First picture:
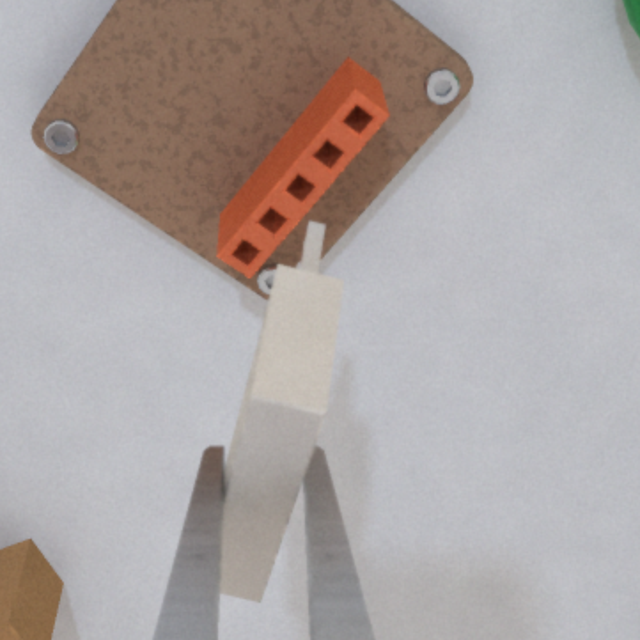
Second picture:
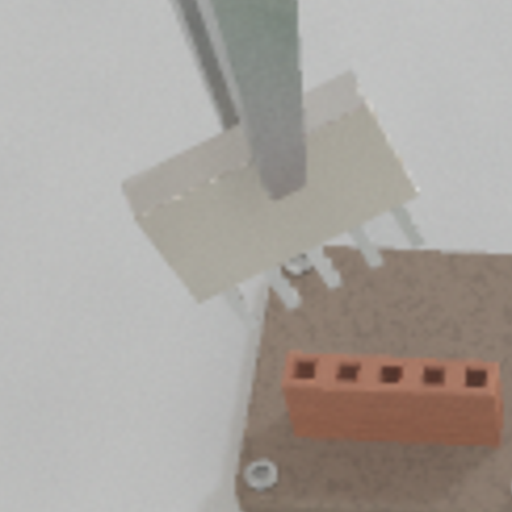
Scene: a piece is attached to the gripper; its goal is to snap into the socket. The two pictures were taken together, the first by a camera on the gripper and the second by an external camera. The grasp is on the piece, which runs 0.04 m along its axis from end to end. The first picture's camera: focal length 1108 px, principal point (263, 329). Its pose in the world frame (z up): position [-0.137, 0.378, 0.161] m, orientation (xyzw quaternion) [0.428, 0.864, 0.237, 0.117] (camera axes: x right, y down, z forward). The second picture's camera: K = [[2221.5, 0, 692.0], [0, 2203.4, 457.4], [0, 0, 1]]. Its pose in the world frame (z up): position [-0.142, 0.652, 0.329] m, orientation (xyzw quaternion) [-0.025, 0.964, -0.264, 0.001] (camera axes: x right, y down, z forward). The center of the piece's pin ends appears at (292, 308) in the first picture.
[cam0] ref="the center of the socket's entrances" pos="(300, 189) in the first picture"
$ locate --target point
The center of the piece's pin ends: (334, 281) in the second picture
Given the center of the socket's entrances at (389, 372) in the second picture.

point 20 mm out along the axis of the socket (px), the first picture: (303, 239)
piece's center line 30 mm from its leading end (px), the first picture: (266, 454)
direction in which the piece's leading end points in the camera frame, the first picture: [0.14, -0.67, 0.73]
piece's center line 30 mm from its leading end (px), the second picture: (266, 178)
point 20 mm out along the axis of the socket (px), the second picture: (378, 312)
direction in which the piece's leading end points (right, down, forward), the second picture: [0.23, 0.49, 0.84]
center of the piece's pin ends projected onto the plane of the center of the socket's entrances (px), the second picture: (356, 380)
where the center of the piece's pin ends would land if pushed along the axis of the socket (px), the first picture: (288, 220)
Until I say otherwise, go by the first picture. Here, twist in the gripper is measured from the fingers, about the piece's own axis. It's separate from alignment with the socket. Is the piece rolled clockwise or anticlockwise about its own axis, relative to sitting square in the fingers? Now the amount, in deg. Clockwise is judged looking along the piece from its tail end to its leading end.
clockwise, 11 degrees
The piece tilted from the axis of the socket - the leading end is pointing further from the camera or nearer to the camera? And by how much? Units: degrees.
nearer, 11 degrees
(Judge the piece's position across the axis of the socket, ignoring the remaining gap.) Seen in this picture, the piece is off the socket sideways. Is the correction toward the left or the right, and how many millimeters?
Toward the right, 2 mm
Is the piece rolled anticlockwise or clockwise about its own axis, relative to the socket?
anticlockwise
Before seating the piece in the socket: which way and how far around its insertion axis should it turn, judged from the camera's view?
clockwise 26°
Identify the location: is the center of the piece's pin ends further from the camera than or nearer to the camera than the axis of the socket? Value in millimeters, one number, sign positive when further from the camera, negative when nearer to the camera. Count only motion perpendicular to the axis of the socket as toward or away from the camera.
6
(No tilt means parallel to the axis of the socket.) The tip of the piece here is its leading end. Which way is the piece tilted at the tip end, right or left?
Right
